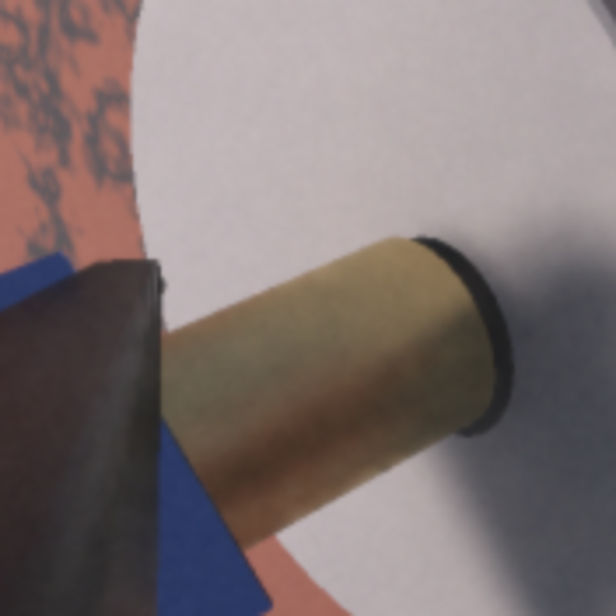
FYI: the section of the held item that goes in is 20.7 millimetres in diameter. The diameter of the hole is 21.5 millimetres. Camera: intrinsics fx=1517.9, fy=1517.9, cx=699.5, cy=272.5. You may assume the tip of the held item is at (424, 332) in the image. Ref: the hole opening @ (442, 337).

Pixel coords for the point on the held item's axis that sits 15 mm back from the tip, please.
(302, 393)

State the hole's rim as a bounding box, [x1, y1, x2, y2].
[376, 237, 513, 436]

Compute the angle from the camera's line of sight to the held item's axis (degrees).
58

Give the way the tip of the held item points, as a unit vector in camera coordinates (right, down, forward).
[0.65, -0.36, 0.67]

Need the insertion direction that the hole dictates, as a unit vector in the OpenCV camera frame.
[0.65, -0.25, 0.72]

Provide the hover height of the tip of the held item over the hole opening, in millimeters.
3

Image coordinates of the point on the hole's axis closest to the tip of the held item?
(422, 345)

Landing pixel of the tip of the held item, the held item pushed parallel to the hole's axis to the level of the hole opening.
(444, 325)

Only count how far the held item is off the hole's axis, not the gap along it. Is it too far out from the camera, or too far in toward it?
Too far in toward the camera, 1 mm.

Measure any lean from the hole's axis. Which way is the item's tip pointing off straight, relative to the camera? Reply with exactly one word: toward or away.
toward

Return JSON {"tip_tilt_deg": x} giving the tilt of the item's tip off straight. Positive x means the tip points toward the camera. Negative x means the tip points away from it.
{"tip_tilt_deg": 4}

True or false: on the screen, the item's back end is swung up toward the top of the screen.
False

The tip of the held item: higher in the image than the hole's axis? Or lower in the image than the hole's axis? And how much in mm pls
1 mm higher
